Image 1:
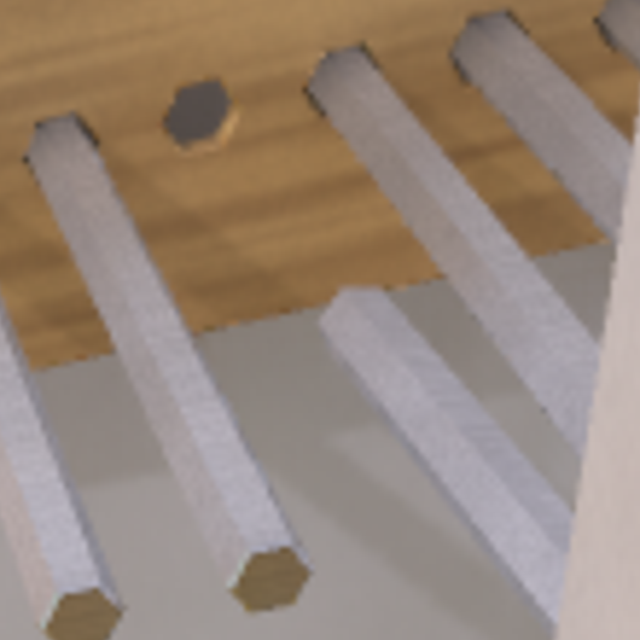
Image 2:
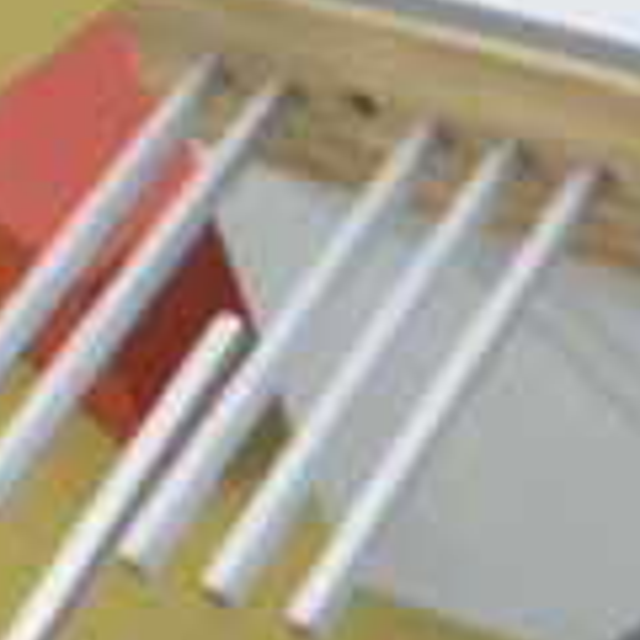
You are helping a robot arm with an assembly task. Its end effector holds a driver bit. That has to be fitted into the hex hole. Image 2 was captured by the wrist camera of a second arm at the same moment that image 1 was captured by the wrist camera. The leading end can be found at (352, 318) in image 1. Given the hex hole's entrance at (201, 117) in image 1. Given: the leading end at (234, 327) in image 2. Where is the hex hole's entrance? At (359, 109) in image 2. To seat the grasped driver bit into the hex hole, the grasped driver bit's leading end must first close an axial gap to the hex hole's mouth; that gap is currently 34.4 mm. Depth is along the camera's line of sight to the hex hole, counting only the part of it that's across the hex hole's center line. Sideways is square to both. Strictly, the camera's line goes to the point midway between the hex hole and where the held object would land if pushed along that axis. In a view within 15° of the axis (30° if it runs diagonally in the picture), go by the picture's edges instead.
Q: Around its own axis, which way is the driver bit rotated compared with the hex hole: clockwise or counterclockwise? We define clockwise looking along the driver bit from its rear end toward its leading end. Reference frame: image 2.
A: Clockwise
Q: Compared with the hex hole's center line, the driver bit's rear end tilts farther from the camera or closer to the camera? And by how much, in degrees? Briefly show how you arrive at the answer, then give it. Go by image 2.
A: If it were straight, the driver bit would be seen about 63° from end-on
It's seen about 60° from end-on
Its rear end leans 63 - 60 = 3° closer to the camera, so its leading end points farther from the camera
Answer: 3 degrees closer
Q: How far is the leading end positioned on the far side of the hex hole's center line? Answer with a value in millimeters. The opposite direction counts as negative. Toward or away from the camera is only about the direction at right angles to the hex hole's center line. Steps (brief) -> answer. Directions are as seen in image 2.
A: Image 2: leading end at (234, 327), hex hole at (359, 109)
Image 1: leading end at (352, 318), hex hole at (201, 117)
Let g be the gap along the axis, d the offset away from image 2's camera, and s the offset to the right in image 2
s ≈ 3.5 mm
In image 2 it looks 28.9 mm out along the axis: 0.84 g + 0.55 d = 28.9
In image 1 it looks 1.4 mm across the axis (right is positive): -0.88 d + 0.47 s = 1.4
Solving: g = 34.2 mm, d = 0.3 mm
Answer: +0.3
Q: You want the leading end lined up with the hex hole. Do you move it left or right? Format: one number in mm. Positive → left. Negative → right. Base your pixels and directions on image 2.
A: +3.5
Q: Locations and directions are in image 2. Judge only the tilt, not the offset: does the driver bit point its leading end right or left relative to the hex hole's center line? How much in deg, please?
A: 1 degree left
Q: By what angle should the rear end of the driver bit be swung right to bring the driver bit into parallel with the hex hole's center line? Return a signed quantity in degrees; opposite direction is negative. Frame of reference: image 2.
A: -1
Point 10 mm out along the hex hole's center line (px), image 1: (230, 164)
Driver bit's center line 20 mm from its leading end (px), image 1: (452, 440)
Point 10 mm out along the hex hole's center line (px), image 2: (317, 164)
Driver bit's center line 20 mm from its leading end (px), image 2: (148, 456)
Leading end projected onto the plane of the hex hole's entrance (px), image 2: (380, 126)
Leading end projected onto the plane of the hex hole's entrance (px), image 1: (236, 137)
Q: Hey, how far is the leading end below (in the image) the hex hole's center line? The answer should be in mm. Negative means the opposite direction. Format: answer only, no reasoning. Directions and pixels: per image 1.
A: +1.6
